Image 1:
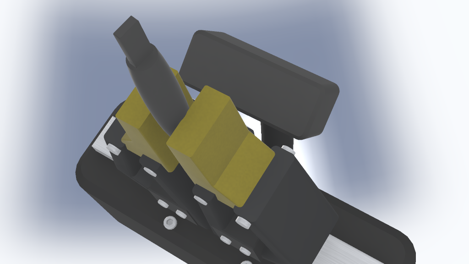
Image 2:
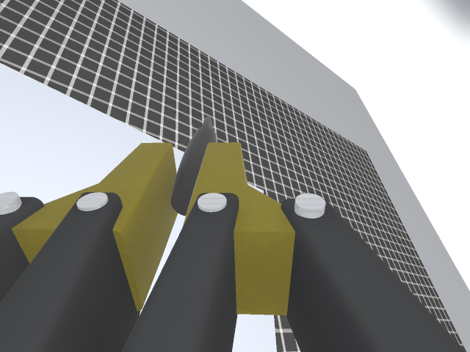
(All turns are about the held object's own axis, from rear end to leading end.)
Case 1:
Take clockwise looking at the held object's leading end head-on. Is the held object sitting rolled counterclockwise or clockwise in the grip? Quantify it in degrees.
9° clockwise
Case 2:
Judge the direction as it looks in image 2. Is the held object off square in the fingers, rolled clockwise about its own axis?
no
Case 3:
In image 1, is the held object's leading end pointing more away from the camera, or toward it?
toward
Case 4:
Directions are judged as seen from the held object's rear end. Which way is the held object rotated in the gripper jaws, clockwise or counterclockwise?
counterclockwise
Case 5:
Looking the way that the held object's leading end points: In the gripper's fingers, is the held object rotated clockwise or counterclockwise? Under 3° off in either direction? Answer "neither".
counterclockwise
